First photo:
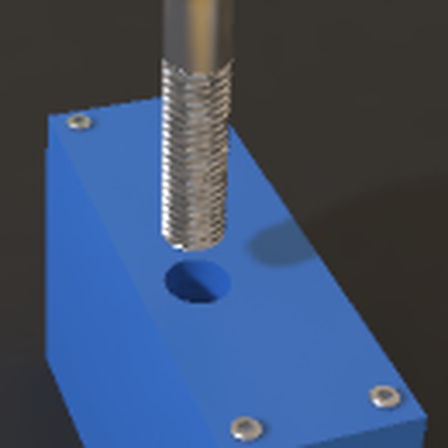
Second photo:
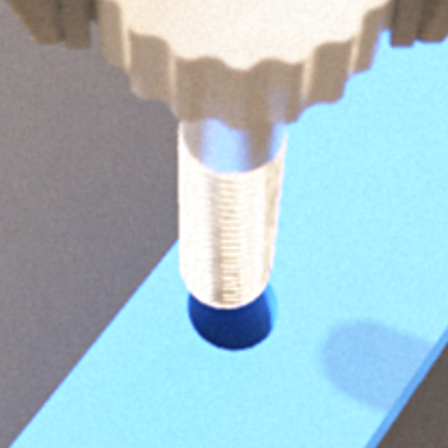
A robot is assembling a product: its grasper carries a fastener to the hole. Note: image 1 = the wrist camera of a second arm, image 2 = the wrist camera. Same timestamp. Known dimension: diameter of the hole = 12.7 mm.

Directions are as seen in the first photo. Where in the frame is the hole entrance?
(197, 281)
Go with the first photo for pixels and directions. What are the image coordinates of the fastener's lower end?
(193, 231)
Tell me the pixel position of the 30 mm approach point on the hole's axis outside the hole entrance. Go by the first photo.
(207, 153)
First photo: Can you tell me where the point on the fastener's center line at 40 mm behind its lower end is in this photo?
(197, 56)
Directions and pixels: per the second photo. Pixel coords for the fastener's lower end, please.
(225, 267)
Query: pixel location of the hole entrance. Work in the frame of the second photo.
(232, 307)
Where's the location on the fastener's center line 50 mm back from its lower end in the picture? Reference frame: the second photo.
(235, 84)
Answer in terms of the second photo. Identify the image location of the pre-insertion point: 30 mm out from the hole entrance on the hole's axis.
(256, 219)
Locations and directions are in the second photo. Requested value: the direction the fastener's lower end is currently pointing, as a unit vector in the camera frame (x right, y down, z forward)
[0.00, 0.50, 0.87]
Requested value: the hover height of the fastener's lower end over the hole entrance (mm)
13.3 mm
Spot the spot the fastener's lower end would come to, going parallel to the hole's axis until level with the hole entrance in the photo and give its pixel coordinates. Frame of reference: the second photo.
(217, 303)
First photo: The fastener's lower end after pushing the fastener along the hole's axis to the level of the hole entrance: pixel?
(189, 286)
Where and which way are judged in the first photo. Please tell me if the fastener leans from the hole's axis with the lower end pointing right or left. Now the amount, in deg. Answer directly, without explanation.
Right, 2°
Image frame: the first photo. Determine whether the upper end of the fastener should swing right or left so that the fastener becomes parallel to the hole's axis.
Right
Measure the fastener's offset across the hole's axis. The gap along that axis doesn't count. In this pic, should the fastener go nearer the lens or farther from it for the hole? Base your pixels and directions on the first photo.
Farther
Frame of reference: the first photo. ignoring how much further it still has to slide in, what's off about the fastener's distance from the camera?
it's too close
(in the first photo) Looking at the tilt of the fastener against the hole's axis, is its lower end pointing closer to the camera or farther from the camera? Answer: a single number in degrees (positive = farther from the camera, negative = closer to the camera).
4
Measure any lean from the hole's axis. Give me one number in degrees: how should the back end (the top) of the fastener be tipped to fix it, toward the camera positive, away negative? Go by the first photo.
-4°
